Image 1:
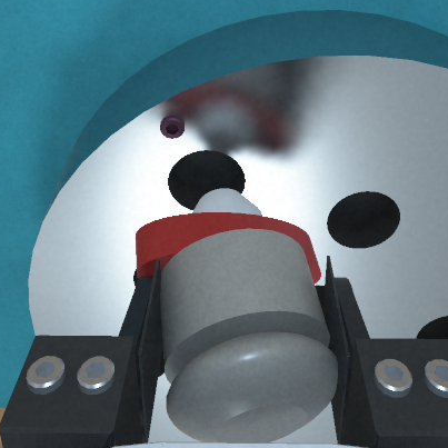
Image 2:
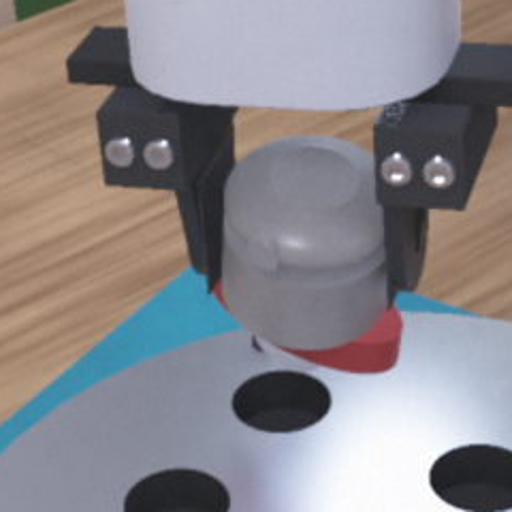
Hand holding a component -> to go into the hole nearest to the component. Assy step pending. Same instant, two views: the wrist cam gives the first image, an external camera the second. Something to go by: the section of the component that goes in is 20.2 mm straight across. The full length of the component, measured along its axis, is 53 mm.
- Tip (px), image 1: (220, 203)
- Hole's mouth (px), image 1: (206, 182)
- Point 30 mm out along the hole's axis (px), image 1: (205, 261)
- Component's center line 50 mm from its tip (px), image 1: (258, 407)
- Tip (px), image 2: (299, 350)
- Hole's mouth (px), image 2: (281, 401)
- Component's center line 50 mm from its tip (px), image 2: (313, 189)
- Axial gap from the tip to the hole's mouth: 12.6 mm
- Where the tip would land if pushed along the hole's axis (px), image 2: (301, 395)
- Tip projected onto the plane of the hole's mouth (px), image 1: (219, 174)

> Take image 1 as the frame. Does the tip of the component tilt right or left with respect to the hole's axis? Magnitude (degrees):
Left, 8.0°

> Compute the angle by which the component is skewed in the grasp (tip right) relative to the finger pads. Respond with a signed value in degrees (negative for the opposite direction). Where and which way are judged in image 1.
-10.5

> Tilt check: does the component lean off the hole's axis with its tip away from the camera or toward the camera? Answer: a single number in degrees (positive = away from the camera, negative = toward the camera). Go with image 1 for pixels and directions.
-11.2

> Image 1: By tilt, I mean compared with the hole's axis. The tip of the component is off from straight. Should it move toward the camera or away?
away

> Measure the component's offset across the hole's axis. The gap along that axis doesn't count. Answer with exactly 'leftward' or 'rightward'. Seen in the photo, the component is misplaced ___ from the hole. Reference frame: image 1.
rightward

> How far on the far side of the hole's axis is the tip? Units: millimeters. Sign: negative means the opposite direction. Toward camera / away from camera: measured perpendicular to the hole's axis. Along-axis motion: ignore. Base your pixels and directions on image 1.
-2.9

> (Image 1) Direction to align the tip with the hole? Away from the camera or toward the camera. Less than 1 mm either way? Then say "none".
Away

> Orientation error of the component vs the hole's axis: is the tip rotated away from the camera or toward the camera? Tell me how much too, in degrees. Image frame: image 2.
Away, 13.1°

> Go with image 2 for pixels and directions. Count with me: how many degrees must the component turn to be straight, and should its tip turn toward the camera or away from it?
13.1 degrees, toward the camera.
